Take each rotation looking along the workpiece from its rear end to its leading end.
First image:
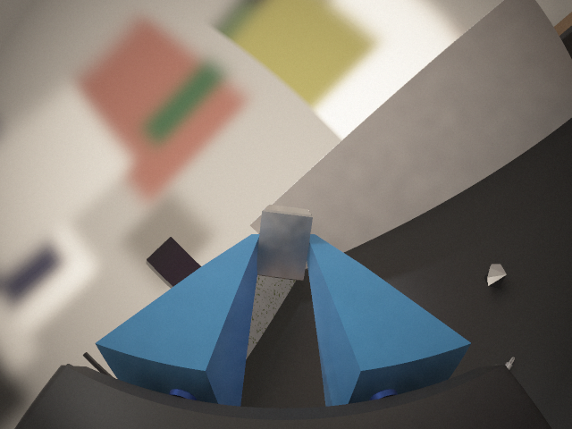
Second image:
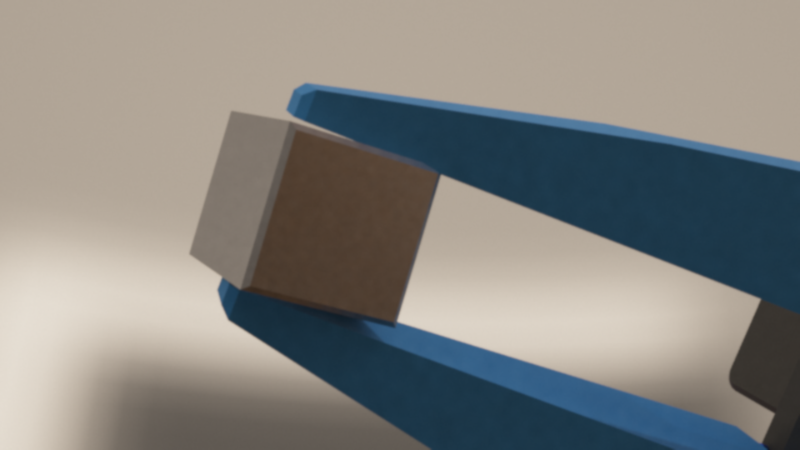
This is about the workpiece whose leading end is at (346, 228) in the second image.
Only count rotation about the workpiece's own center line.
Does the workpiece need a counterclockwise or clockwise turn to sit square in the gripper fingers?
counterclockwise
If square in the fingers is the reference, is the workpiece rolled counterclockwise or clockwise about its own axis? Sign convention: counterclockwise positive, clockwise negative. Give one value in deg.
-3
